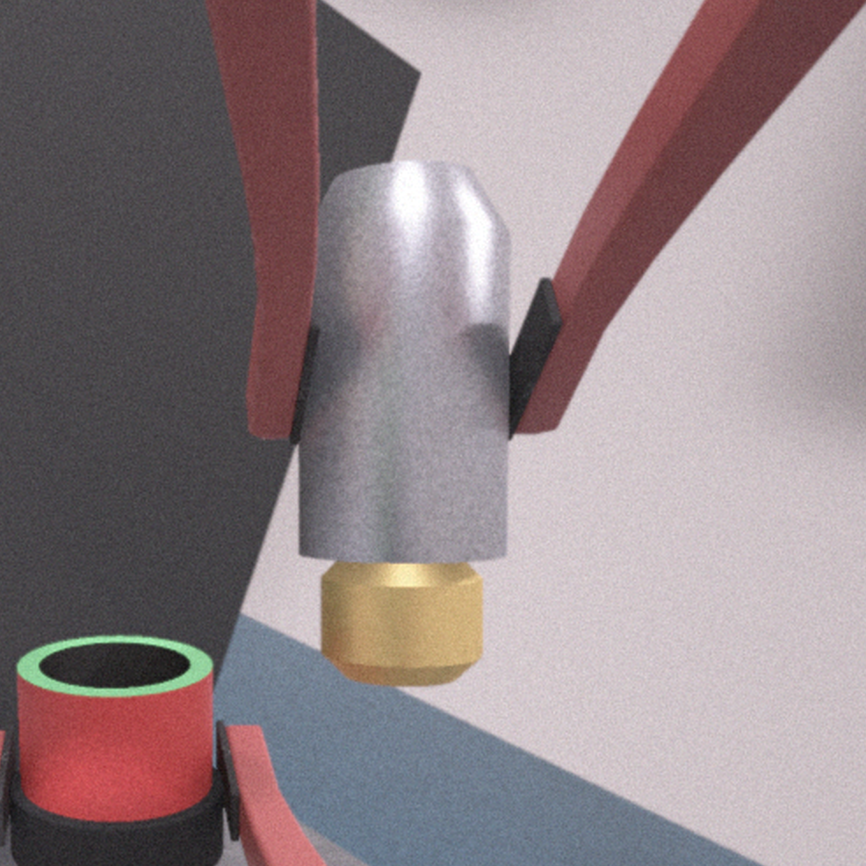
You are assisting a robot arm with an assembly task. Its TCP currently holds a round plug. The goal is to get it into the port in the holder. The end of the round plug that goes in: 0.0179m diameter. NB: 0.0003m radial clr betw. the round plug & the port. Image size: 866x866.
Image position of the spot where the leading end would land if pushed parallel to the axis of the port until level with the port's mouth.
[399, 683]
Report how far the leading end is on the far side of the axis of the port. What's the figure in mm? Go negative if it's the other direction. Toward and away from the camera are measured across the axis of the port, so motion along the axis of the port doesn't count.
-4.5
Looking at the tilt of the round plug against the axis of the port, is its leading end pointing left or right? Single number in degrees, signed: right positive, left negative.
0.9
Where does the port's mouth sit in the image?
[114, 664]
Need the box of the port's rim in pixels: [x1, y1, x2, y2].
[38, 642, 190, 689]
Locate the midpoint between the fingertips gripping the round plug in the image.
[396, 421]
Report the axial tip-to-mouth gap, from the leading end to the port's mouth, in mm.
0.9
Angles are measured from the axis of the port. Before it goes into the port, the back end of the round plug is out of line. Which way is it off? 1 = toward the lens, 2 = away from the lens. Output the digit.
2
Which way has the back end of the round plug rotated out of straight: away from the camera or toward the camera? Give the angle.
Away from the camera, 7.2°
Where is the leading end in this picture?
[399, 675]
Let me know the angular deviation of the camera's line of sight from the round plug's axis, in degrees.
79.0
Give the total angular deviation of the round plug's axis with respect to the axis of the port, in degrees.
7.2
